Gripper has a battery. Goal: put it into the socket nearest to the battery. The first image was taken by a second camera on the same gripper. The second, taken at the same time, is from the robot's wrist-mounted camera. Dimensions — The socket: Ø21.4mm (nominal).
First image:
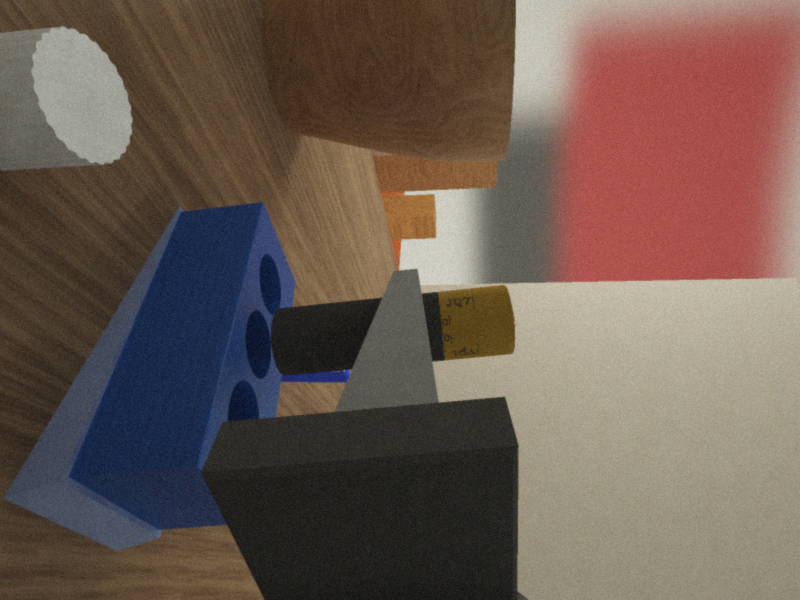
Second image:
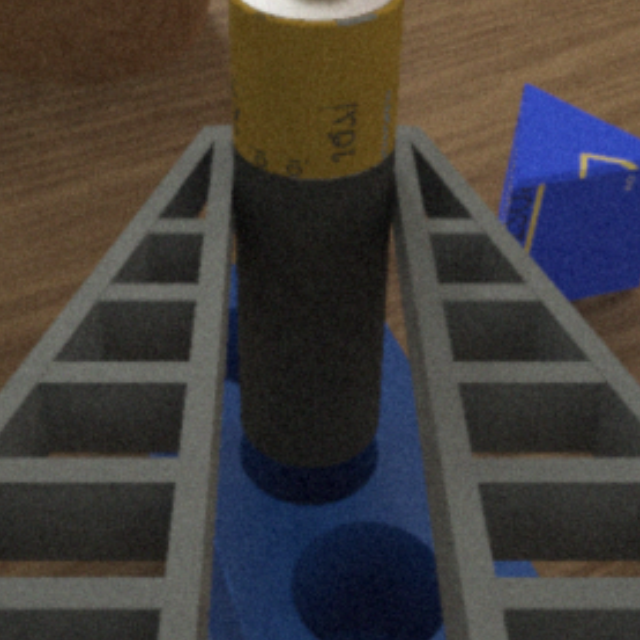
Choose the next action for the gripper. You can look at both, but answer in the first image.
It's lined up and straight, so slide it straight in.
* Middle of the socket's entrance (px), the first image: [259, 344]
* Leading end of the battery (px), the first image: [281, 342]
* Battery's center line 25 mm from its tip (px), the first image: [361, 334]
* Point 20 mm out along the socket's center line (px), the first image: [322, 338]
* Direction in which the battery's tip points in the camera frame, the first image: [-0.99, 0.10, 0.06]
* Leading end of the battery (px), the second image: [309, 415]
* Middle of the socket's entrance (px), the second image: [308, 449]
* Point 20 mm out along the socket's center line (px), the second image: [310, 351]
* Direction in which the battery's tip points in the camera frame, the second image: [0.00, 0.86, 0.51]
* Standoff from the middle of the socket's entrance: 7.1 mm
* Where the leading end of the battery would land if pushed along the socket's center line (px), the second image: [309, 448]
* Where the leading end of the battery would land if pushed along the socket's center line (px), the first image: [259, 344]
